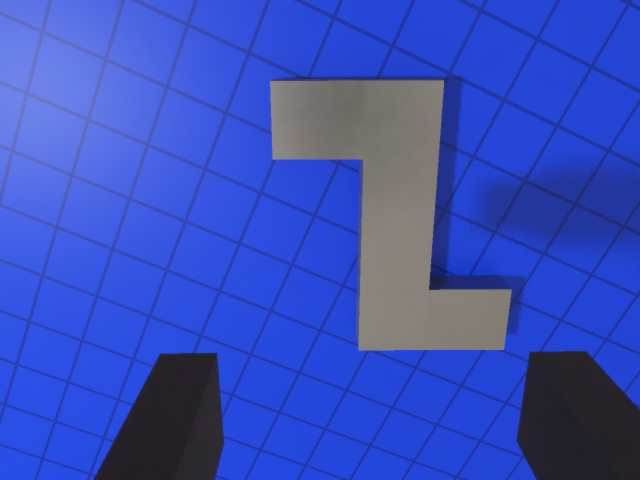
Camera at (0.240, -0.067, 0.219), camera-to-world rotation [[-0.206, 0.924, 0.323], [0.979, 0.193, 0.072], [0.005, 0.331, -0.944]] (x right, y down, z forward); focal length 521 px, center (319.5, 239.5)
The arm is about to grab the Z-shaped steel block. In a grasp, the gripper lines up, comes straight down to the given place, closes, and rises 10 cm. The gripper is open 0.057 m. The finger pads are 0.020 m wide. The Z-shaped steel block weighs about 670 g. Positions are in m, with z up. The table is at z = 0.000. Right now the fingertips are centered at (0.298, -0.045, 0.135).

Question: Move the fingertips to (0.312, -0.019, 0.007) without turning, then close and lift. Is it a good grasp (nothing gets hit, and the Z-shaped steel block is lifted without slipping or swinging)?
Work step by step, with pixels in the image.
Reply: Open fingertips: (327, 251) and (458, 251)
Their height above the table: 0.007 m
Way in: clear.
The fingers overlap it by 0.008 m from their tips.
Width at the pads: 0.029 m
Once gripped, the pads press on it head-on.
Weight: about 670 g
Center of mass: (394, 221), 0.014 m horizontally from the middle of where it's gripped
The pads can hold that.
Answer: Yes

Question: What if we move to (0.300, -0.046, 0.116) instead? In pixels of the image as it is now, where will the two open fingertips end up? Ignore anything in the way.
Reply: (229, 351) and (481, 349)

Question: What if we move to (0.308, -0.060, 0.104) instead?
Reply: (179, 343) and (405, 341)
